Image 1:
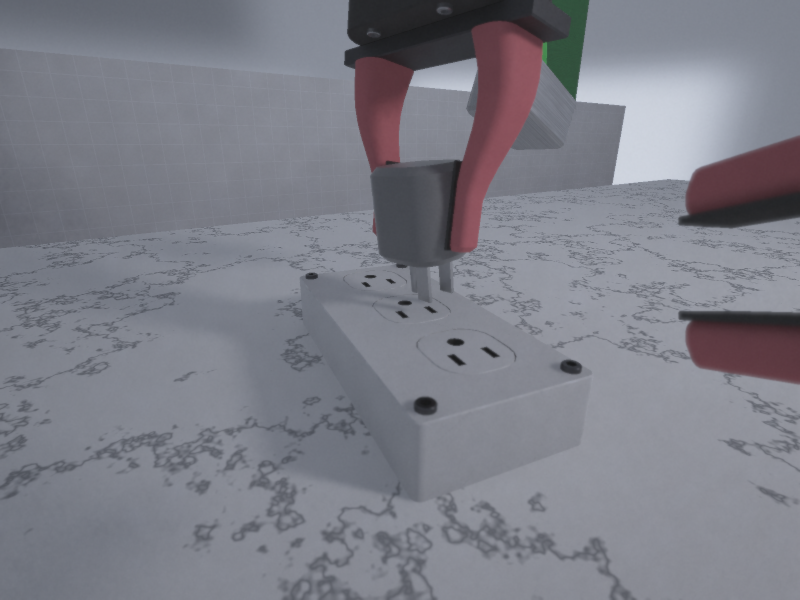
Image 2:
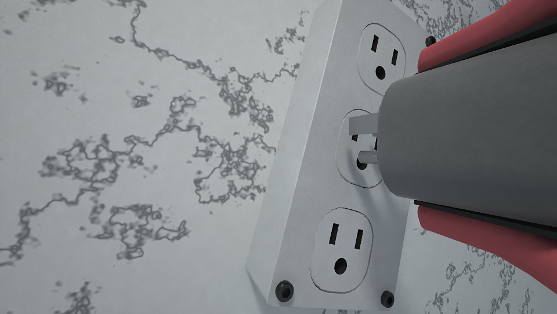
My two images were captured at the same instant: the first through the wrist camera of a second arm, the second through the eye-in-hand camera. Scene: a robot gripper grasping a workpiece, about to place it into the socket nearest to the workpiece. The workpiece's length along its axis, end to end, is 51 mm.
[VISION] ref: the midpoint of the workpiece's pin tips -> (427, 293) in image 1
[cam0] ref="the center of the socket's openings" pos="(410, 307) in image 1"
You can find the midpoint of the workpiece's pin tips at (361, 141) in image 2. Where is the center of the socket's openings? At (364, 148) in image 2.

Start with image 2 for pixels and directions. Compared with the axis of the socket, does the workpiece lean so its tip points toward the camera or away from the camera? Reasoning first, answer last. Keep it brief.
Tip at (361, 141)
30 mm back along its center line: (459, 136)
If it were straight, that would be at (454, 129)
The difference has a component of 4.9 px away from the camera
At about 2.28 px/mm, that's 4.9 / 2.28 = 2.1 mm
Its back end leans asin(2.1 / 30) = 4° that way, so its tip points toward the camera
=> Toward
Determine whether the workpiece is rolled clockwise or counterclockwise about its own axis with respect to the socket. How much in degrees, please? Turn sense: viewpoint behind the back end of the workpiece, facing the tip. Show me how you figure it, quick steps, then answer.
Across its tip, its midline runs from (361, 163) to (361, 119)
Matched to the socket, that would run from (356, 162) to (366, 120)
So it's rolled about 18° counterclockwise
=> Counterclockwise, 18 deg
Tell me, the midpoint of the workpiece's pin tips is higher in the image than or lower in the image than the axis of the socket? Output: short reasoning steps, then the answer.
Tip at (361, 141), socket at (364, 148)
Gap along the axis ≈ 5.0 mm
Pushed straight in, it lands at (351, 142)
Its miss has a component of 7.6 px up in the image
Scale that way ≈ 2.48 px/mm
Offset = 7.6 / 2.48 = 3.1 mm
=> Higher
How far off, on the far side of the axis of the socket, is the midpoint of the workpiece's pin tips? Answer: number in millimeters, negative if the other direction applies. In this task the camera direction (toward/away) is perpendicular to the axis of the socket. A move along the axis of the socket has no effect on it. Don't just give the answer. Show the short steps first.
Image 2: tip at (361, 141), socket at (364, 148)
Image 1: tip at (427, 293), socket at (410, 307)
Let g be the gap along the axis, d the offset away from image 2's camera, and s the offset downward in image 2
s ≈ -3.1 mm
In image 2 it looks -1.0 mm out along the axis: 0.72 g + 0.69 d + 0.02 s = -1.0
In image 1 it looks 5.8 mm out along the axis: 0.93 g - 0.28 d + 0.24 s = 5.8
Solving: g = 5.0 mm, d = -6.6 mm
=> -6.6
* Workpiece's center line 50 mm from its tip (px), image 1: (417, 167)
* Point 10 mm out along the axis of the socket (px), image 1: (411, 284)
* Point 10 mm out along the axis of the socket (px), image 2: (386, 146)
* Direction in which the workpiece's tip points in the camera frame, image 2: [-0.47, -0.02, 0.88]
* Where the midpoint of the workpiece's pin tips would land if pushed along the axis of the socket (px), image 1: (426, 305)
